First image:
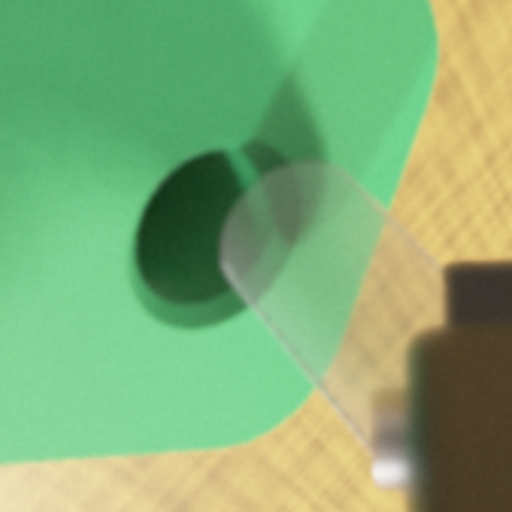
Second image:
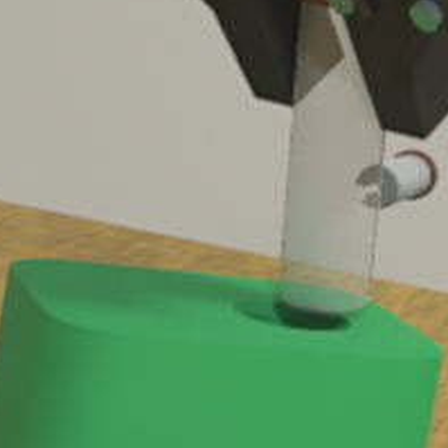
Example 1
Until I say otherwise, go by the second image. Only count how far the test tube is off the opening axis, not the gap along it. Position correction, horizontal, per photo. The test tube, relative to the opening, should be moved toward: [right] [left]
Left

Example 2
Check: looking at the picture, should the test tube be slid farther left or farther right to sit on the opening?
Farther left

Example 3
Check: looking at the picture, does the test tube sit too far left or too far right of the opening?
Too far right

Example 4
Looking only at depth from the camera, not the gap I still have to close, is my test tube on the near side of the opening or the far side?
It's on the far side.

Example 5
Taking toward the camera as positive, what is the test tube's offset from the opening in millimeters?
-4.4 mm

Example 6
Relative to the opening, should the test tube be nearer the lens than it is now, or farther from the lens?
Nearer

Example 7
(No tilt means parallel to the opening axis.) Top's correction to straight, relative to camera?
10° away from the camera.

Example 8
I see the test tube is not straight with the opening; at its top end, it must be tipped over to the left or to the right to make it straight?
It must be tipped to the right.
